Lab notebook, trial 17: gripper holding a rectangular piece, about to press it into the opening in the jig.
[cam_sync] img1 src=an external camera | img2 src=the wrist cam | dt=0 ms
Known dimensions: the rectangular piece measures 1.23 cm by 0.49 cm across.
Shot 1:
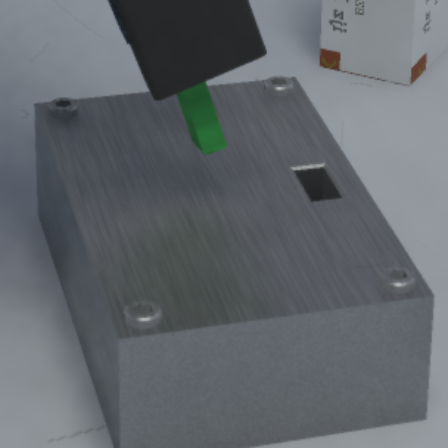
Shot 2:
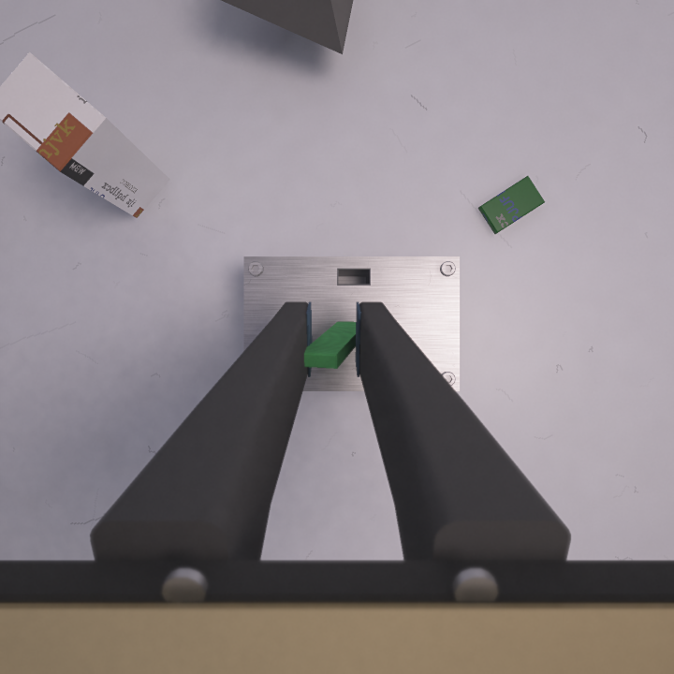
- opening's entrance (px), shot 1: (318,182)
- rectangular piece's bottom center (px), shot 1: (210,145)
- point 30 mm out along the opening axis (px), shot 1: (322,49)
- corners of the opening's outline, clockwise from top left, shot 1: (293,168), (323,164), (342,196), (312,200)
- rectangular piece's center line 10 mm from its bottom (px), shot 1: (194,99)
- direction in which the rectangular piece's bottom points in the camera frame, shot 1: [0.29, 0.93, 0.23]
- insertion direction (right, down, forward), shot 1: [-0.04, 0.91, 0.41]
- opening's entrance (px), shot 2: (353,276)
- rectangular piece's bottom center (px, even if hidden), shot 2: (352,327)
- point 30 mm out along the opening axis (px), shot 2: (357,266)
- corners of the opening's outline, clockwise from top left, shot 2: (338,269), (369,269), (369,284), (338,284)
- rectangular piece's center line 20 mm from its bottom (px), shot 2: (339,339)
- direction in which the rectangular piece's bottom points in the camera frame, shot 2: [0.27, -0.26, 0.93]
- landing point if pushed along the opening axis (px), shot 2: (351,327)
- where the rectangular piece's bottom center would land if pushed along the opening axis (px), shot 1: (209,192)

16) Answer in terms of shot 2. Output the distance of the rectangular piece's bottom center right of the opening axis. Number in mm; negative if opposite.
-1.1

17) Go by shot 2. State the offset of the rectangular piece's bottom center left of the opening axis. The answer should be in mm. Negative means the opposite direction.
1.1

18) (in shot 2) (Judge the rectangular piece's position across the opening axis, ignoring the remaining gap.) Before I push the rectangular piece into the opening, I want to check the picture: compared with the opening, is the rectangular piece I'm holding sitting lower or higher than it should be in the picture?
lower

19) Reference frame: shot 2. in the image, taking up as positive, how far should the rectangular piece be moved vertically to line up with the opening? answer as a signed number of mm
+22.5 mm

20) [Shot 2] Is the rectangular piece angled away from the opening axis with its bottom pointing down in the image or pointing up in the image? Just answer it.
up

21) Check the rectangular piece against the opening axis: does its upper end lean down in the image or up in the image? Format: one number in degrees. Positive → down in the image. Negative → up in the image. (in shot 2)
15

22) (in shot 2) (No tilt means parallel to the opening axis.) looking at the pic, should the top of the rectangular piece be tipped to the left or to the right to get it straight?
right

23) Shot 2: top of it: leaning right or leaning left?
left
